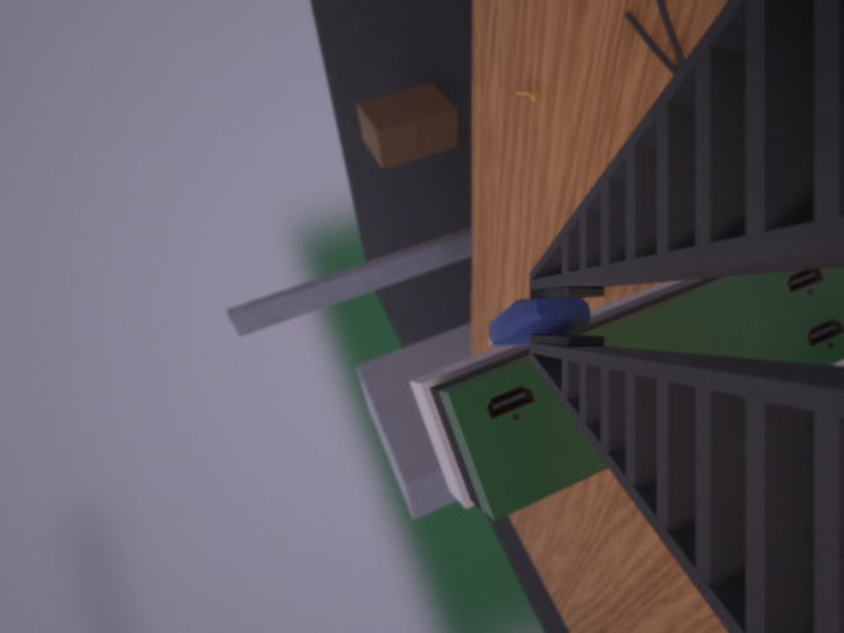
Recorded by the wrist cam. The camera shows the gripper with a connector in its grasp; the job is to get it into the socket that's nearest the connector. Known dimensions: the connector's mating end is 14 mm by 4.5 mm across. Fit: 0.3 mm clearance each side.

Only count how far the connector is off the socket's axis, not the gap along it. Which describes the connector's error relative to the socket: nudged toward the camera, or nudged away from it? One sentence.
It's nudged toward the camera.
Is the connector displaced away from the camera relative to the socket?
No
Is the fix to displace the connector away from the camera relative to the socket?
Yes
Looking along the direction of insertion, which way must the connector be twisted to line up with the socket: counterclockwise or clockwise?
counterclockwise
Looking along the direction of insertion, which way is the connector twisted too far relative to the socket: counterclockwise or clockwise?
clockwise
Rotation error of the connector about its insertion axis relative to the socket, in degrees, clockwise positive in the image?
+20
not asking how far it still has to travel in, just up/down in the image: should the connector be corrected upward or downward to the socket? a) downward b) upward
a
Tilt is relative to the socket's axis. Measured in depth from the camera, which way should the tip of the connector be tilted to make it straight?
Toward the camera
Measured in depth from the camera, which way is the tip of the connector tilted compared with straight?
Away from the camera
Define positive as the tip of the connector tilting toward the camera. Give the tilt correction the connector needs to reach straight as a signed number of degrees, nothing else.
4
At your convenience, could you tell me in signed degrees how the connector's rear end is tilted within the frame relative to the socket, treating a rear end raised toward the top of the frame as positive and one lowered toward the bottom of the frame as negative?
+8°
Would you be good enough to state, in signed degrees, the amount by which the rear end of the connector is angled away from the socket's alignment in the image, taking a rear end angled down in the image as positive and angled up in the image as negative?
-8°
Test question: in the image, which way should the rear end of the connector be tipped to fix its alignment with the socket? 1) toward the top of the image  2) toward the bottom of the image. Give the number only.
2
